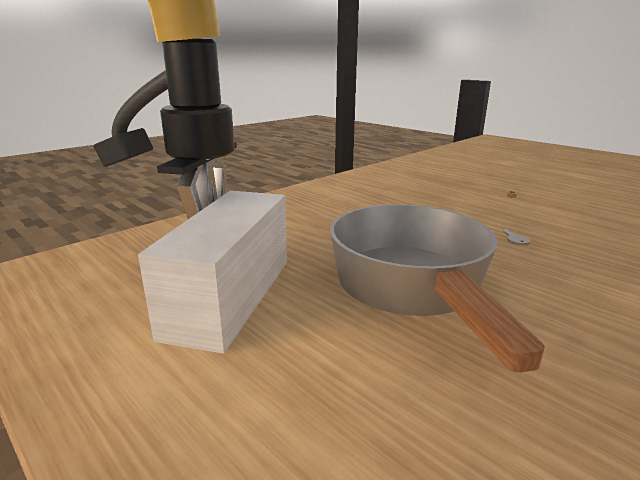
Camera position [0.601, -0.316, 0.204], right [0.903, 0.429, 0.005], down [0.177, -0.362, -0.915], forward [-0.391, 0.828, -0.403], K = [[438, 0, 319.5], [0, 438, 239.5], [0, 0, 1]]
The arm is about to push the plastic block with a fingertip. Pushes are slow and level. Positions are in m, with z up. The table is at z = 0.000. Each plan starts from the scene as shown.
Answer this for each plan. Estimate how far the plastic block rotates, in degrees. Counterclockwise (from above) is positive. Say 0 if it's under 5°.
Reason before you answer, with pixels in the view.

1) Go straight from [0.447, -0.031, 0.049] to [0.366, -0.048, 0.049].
Center of mass: [227, 259]
Path: [297, 254] to [205, 243]
The line of the push goes through the center of mass.
That leaves almost no lever to turn it.
Answer: 0

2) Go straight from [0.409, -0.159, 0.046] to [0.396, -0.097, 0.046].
Center of mass: [227, 259]
Path: [145, 327] to [195, 279]
The line of the push goes through the center of mass.
That leaves almost no lever to turn it.
Answer: 0
